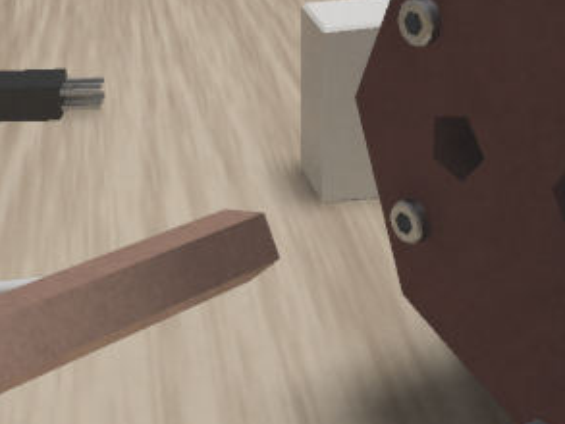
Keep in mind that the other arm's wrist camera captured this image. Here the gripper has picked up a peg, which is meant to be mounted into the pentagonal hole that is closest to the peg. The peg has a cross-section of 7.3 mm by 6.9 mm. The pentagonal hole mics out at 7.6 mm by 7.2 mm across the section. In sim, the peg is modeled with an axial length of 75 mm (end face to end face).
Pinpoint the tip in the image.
[248, 241]
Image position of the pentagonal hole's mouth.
[455, 146]
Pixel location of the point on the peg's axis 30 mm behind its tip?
[17, 337]
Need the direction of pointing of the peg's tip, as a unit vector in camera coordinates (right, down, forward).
[0.74, -0.23, 0.63]
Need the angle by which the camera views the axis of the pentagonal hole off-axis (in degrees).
50°
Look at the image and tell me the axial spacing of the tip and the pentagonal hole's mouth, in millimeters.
28.5 mm
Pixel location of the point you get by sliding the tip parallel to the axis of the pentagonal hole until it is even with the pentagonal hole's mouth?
[482, 164]
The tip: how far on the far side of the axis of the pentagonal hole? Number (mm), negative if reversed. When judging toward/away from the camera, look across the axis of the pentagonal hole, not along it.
-2.8
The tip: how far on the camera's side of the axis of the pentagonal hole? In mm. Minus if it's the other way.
2.8
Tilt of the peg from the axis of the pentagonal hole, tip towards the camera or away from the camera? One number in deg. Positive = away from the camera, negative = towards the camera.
21
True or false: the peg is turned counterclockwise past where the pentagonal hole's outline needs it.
False
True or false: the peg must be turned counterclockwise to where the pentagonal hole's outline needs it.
True
